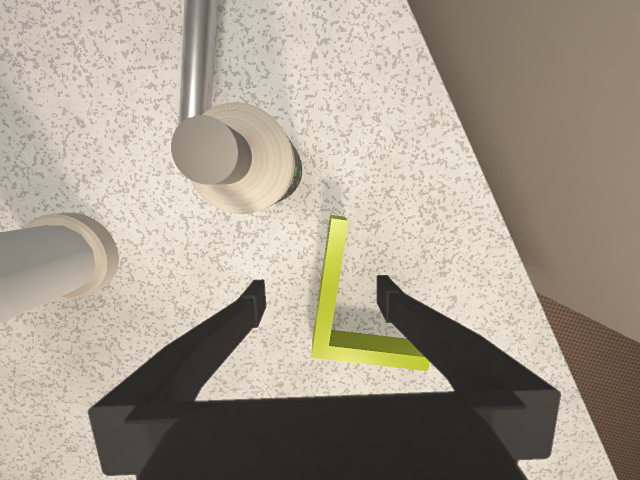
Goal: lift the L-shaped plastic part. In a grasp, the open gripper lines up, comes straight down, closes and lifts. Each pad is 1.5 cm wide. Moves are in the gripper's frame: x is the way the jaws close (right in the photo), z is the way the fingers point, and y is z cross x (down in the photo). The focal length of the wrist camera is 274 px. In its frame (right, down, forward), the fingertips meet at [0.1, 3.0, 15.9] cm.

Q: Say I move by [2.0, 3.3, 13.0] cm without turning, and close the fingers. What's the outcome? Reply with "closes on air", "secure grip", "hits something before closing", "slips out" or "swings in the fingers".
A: secure grip

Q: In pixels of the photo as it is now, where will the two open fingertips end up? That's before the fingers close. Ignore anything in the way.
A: [308, 273] and [368, 271]

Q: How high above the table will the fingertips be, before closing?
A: 1.3 cm

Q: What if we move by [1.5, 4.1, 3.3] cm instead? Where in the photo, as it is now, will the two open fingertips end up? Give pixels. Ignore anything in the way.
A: [299, 327] and [387, 324]

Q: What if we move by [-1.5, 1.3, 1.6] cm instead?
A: [248, 303] and [347, 299]
